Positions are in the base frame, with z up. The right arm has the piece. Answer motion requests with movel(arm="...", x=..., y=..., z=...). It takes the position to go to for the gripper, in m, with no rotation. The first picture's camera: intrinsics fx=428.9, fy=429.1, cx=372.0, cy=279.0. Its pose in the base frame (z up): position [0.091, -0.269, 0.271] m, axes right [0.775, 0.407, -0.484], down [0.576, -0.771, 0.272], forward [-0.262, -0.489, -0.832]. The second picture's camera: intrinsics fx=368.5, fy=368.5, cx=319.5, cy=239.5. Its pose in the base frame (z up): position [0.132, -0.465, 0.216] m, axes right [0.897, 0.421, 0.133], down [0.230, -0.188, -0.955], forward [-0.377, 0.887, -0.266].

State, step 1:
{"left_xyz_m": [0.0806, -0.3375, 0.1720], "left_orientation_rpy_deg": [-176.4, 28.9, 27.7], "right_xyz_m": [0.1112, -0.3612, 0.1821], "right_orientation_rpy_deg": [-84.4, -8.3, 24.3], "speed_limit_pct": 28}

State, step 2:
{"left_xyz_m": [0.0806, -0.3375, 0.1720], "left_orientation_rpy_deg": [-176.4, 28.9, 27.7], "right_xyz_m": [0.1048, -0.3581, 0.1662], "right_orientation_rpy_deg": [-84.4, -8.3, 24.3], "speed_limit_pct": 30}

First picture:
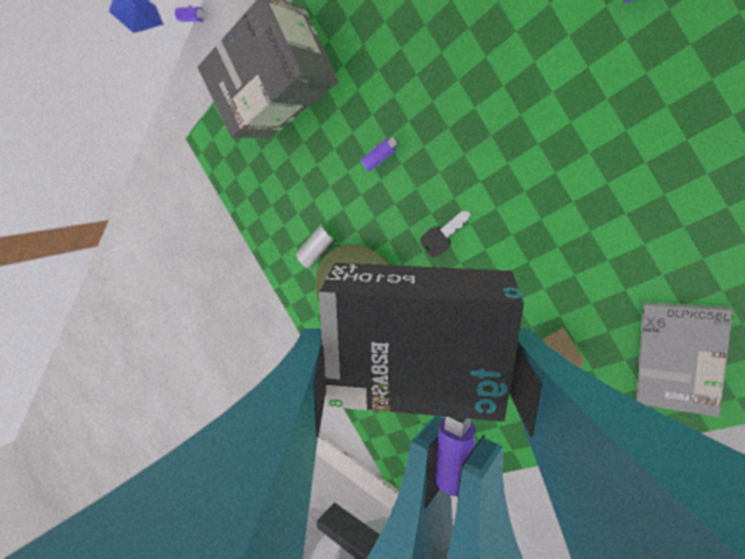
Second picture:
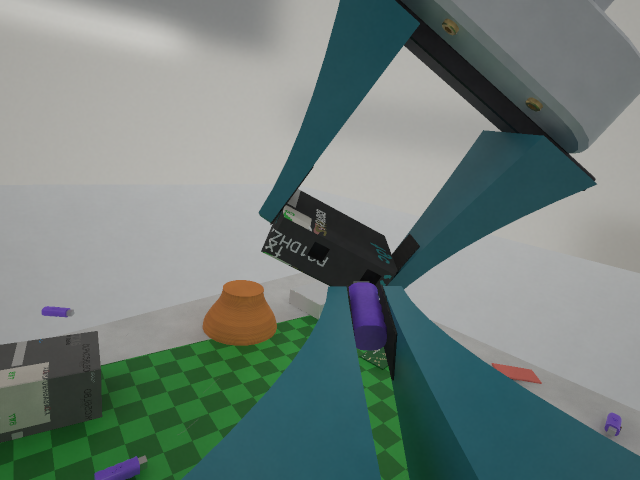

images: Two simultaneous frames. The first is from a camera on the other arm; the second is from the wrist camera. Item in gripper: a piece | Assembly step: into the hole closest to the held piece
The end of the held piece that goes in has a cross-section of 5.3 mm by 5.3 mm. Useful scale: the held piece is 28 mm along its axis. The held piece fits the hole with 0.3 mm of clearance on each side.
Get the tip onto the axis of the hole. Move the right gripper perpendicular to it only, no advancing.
movel(arm="right", x=0.1082, y=-0.3566, z=0.1668)

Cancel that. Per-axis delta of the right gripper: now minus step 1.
[-0.0064, 0.0031, -0.0159]
